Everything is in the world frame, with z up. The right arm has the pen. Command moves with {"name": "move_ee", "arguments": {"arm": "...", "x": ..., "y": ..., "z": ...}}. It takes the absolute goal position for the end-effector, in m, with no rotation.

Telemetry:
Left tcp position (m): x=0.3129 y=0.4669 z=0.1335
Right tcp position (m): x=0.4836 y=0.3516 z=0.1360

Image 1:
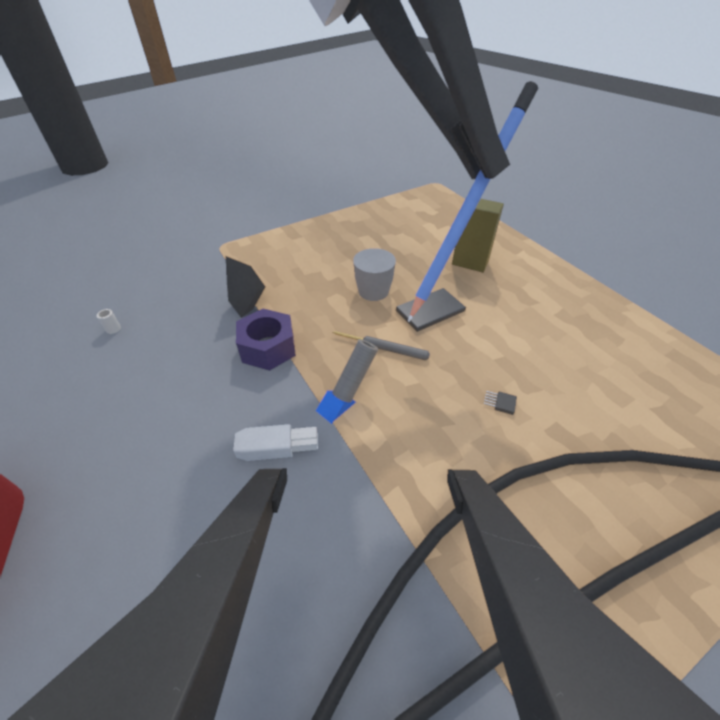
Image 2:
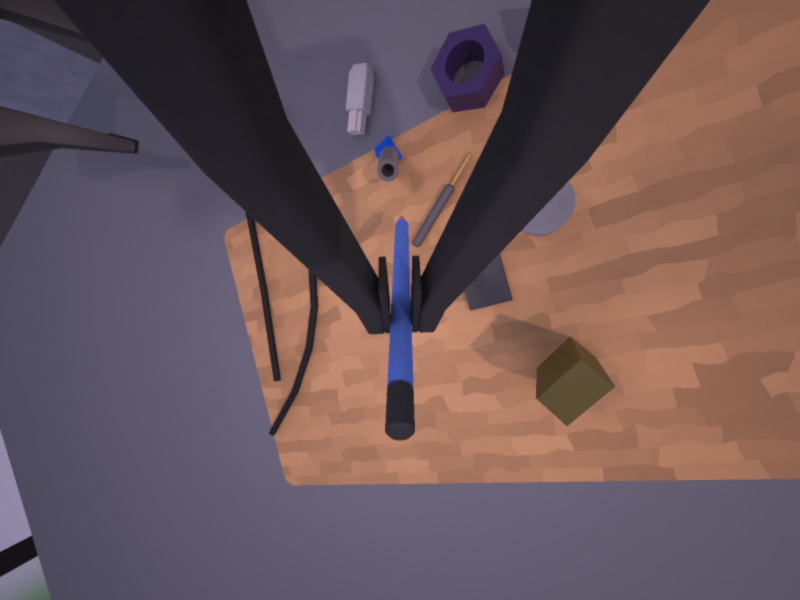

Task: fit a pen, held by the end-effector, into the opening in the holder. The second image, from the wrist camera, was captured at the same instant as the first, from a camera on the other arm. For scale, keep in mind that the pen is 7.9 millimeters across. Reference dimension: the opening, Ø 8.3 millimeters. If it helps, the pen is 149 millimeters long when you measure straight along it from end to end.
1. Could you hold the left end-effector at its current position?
{"name": "move_ee", "arguments": {"arm": "left", "x": 0.3129, "y": 0.4669, "z": 0.1335}}
